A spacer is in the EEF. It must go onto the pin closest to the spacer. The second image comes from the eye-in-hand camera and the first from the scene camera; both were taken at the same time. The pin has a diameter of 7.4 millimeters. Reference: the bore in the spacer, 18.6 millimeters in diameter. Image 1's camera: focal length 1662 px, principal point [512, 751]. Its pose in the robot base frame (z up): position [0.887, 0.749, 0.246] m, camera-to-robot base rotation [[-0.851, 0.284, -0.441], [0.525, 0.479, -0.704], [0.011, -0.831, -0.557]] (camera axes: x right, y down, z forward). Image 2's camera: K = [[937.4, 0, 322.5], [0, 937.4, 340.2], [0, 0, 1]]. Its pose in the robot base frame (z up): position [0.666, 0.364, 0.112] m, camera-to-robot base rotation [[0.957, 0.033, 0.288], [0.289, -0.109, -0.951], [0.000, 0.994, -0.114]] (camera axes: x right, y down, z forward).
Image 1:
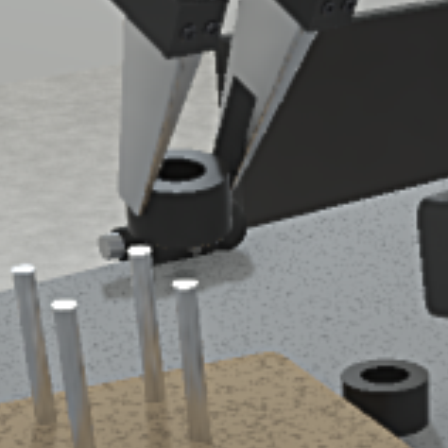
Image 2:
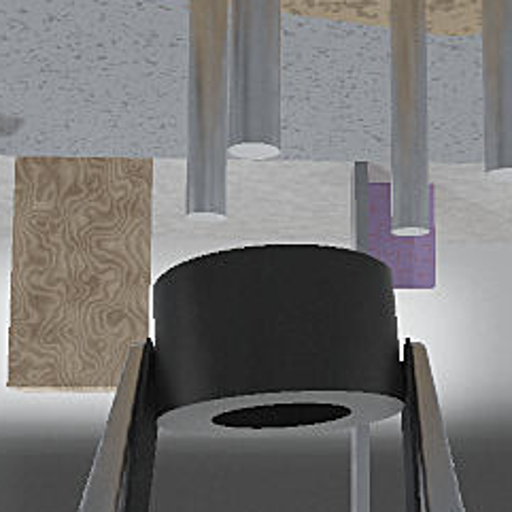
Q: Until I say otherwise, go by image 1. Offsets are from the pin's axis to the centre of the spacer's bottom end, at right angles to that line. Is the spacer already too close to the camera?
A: Yes
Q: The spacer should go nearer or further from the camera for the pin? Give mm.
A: Further, 6 mm.
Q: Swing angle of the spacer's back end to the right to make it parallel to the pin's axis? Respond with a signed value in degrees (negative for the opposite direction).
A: -1
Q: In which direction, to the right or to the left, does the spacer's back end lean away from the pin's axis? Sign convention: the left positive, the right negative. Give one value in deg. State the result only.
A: -1
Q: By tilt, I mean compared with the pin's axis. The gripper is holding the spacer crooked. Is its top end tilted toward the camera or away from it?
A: toward
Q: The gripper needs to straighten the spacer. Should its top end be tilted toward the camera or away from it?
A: away
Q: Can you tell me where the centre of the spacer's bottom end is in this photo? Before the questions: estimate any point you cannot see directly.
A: [180, 225]
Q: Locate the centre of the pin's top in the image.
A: [184, 283]
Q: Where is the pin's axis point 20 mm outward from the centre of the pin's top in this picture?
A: [178, 222]
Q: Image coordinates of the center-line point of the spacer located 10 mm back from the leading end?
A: [177, 195]
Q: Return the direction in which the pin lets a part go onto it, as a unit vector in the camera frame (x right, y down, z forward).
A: [-0.01, 0.83, 0.56]
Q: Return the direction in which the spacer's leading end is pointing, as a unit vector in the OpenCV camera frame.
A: [-0.06, 0.74, 0.67]
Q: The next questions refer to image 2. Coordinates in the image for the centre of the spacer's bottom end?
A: [273, 285]
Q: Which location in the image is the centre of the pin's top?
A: [254, 151]
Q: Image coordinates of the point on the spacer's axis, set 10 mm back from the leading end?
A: [278, 355]
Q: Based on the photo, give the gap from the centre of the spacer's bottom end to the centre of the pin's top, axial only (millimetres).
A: 20
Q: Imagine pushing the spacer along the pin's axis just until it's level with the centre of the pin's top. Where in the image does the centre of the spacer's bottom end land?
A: [274, 140]
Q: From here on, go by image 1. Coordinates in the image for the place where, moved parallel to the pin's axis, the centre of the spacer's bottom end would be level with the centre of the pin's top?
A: [186, 289]
